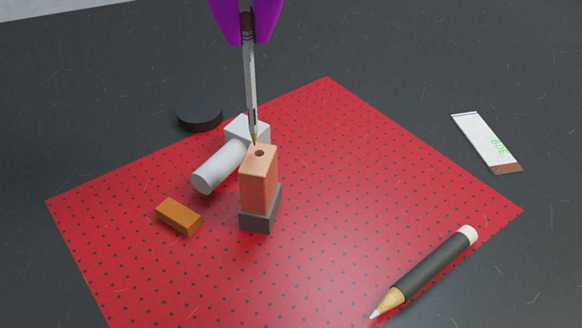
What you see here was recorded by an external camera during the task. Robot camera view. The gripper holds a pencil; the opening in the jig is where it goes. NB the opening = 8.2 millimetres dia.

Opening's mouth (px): [259, 153]
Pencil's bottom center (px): [254, 145]
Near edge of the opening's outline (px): [259, 156]
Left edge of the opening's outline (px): [254, 153]
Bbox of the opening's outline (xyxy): [254, 149, 264, 156]
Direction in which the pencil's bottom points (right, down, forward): [0.00, 0.74, 0.67]
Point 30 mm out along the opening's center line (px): [257, 124]
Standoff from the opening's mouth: 0.5 cm
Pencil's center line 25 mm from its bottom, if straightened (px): [252, 121]
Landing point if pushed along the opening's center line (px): [254, 150]

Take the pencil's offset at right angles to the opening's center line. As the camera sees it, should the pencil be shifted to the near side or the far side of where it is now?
the near side

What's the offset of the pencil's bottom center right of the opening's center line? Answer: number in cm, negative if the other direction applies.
-0.3

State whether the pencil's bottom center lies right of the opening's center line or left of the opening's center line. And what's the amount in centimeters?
0.3 cm left

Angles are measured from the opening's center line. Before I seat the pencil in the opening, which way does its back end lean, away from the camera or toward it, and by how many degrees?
Away from the camera, by 2 degrees.

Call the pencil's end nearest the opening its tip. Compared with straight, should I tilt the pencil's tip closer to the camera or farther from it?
Farther from the camera.
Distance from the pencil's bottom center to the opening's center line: 0.5 cm
